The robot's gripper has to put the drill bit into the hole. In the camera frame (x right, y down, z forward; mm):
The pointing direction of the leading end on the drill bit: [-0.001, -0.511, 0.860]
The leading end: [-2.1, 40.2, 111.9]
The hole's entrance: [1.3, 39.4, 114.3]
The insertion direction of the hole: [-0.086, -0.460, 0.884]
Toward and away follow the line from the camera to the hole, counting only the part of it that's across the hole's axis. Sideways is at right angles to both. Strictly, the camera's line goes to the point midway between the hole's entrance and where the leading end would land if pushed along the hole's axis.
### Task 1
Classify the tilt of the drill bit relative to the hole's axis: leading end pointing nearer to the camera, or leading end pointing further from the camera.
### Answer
nearer
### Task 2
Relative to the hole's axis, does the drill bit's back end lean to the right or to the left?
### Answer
left
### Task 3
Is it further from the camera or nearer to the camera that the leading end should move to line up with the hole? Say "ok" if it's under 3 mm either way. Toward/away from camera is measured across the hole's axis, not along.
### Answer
ok
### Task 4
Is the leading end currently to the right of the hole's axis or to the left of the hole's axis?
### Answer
left
